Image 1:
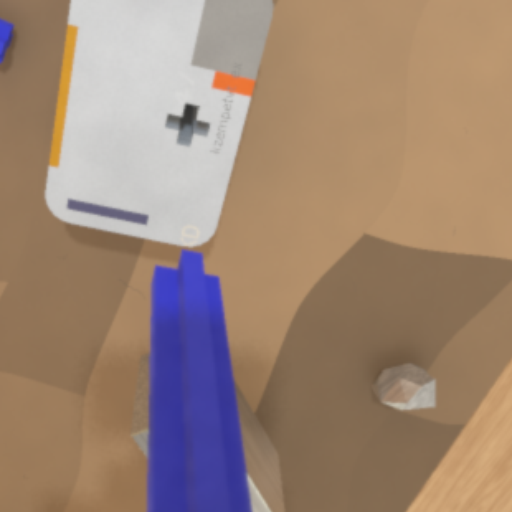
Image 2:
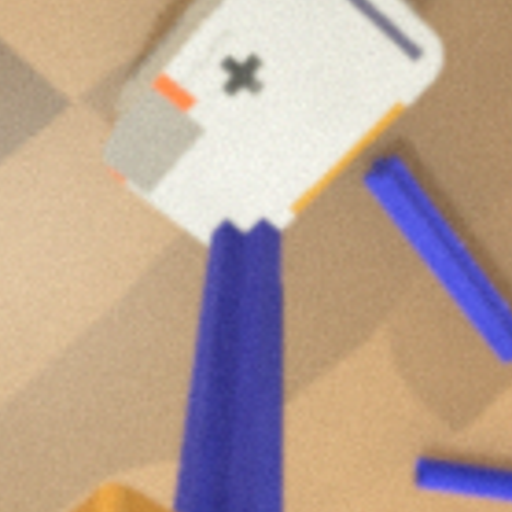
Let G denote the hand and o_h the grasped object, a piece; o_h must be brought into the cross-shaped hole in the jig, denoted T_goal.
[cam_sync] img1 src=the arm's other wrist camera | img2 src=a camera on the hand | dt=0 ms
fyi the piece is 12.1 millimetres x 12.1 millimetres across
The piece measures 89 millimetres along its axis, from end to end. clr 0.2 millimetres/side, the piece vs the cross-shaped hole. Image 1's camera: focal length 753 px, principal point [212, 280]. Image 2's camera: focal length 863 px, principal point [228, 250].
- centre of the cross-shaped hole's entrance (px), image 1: [187, 125]
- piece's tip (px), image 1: [185, 279]
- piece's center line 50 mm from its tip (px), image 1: [196, 466]
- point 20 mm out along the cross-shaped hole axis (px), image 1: [186, 150]
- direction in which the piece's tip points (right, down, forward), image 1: [-0.06, -0.48, 0.87]
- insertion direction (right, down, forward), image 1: [-0.01, -0.51, 0.86]
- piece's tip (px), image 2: [247, 247]
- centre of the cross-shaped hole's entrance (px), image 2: [242, 75]
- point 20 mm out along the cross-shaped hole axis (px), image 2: [244, 104]
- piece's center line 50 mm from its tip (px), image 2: [233, 466]
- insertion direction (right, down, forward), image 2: [-0.01, -0.51, 0.86]
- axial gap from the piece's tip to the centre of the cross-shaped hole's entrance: 8.73 cm
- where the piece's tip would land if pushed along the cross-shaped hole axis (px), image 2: [238, 72]
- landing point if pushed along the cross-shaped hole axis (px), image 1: [192, 126]

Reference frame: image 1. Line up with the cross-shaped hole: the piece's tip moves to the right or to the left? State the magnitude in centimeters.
left, 0.14 cm

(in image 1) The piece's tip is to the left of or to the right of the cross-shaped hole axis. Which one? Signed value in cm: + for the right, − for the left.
0.14

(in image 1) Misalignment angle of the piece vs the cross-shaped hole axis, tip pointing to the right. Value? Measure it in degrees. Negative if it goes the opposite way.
-3

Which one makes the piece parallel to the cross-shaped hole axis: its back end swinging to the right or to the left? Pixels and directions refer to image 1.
left

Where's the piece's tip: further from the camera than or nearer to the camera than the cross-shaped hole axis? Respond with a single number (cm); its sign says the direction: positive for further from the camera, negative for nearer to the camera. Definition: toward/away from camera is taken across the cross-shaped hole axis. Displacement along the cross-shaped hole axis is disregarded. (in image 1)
0.02

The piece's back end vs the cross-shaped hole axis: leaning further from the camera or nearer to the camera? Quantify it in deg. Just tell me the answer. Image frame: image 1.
nearer, 1°

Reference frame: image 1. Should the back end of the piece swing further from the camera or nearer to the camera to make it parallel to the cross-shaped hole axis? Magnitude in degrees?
further, 1°

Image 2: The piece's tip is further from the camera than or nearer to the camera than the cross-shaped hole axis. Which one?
nearer

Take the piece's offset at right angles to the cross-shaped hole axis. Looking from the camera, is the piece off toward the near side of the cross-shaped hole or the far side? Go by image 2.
Near side

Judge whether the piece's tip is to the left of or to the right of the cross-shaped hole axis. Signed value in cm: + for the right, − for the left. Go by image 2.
-0.10

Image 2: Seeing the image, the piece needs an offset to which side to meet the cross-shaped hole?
The right
